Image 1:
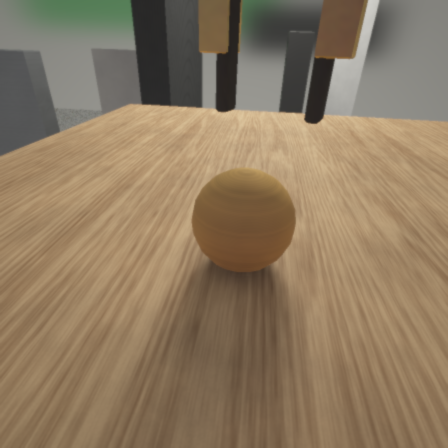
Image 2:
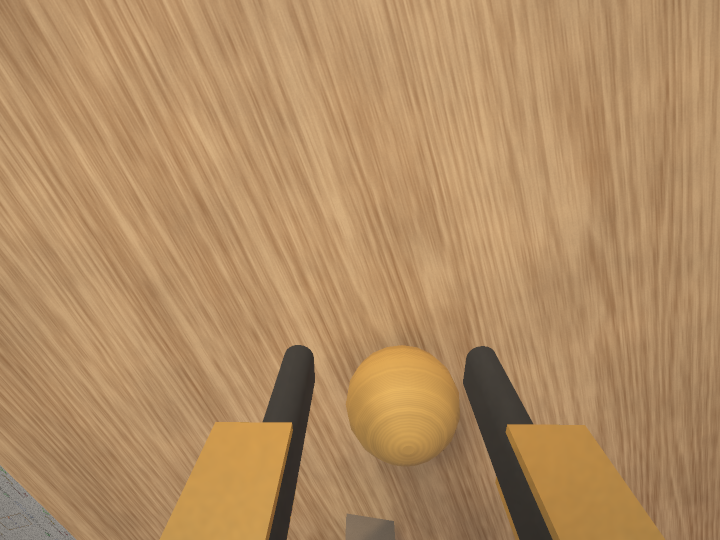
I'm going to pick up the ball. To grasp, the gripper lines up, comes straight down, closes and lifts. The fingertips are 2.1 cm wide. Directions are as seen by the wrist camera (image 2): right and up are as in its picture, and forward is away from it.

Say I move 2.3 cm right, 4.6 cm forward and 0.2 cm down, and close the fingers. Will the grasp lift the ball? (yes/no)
no

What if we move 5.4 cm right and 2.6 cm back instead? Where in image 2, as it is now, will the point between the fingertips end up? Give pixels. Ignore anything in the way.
(571, 388)

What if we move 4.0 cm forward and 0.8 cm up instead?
(382, 327)

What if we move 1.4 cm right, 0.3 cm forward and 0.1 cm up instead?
(425, 362)

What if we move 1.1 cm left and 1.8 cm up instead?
(360, 318)

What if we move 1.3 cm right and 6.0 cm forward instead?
(404, 337)

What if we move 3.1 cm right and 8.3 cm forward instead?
(429, 330)

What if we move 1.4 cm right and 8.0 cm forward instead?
(402, 331)

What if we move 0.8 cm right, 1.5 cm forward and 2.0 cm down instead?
(405, 404)
